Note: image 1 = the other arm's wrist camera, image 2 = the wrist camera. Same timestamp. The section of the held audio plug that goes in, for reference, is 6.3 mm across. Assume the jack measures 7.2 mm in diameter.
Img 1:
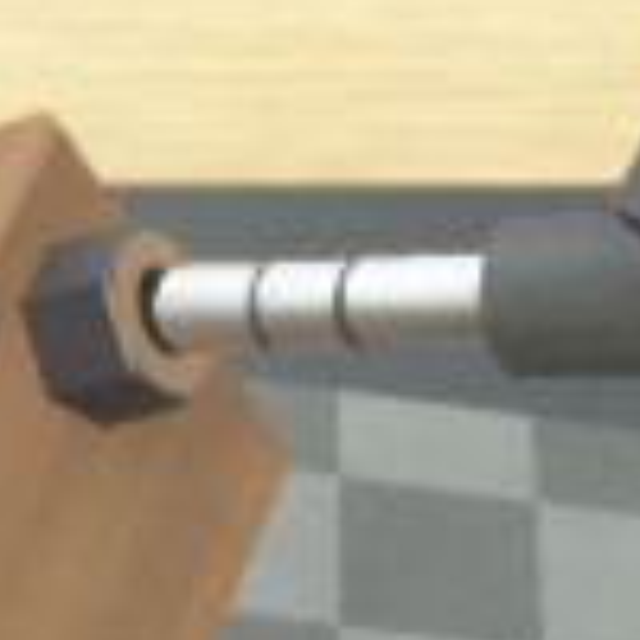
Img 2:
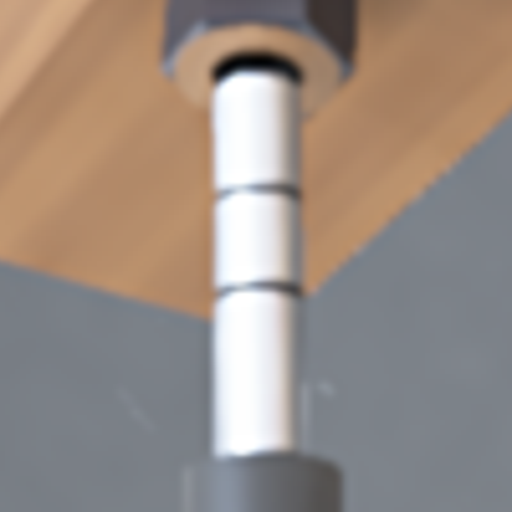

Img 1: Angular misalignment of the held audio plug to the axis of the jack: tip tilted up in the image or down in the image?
up
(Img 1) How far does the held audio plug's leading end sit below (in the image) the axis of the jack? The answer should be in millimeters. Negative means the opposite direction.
0.0
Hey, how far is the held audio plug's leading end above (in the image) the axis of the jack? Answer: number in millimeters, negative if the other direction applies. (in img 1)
0.0
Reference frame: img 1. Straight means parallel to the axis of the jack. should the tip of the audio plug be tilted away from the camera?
no
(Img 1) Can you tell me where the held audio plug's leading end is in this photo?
(171,310)
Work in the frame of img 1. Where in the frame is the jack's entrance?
(163,311)
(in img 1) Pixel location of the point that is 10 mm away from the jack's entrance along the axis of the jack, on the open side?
(272,280)
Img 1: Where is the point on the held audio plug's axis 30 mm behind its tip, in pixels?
(519,298)
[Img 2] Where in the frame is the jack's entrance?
(257,75)
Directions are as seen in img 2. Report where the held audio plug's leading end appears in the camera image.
(258,82)
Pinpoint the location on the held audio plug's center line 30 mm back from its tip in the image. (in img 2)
(263,472)
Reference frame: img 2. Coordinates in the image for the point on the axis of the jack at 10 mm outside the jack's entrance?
(250,189)
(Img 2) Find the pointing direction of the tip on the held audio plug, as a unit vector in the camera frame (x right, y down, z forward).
[-0.01, -0.97, 0.25]
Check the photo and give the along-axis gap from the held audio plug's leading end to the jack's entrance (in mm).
0.6 mm
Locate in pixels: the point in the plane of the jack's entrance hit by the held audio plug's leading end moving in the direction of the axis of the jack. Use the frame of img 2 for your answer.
(258,75)
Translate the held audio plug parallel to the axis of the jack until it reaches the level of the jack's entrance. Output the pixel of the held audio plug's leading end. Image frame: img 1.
(164,311)
